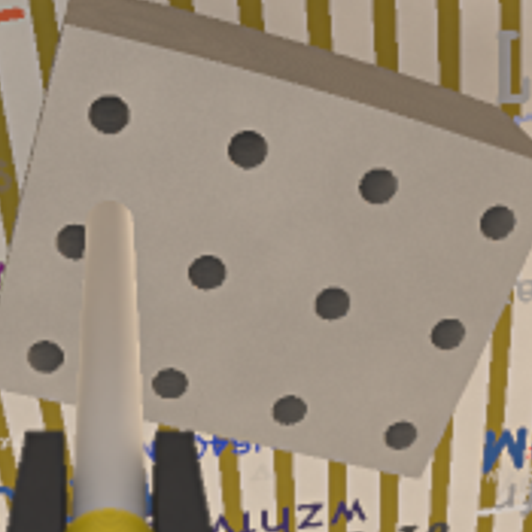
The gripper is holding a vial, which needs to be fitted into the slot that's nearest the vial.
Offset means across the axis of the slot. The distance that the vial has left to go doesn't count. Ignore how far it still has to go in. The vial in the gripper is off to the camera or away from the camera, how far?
Away from the camera, 4.1 mm.
